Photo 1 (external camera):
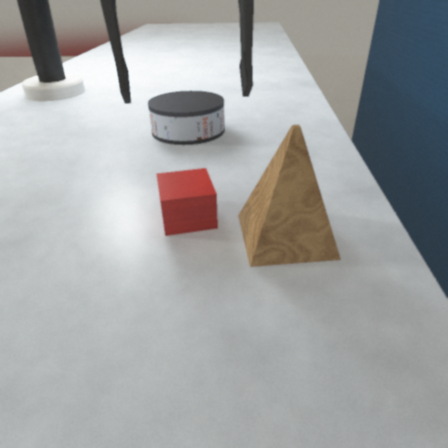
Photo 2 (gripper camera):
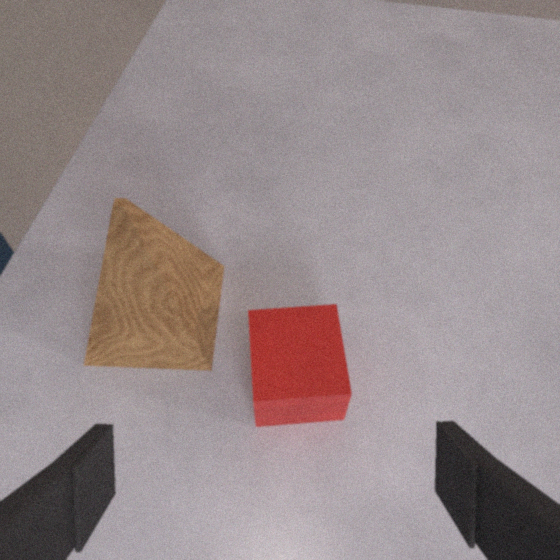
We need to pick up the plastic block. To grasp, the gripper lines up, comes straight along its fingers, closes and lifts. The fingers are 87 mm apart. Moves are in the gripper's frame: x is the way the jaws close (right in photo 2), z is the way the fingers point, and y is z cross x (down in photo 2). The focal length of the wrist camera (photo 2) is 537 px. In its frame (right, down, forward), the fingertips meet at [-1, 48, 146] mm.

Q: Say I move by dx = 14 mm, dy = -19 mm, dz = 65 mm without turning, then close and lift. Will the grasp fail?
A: Yes.
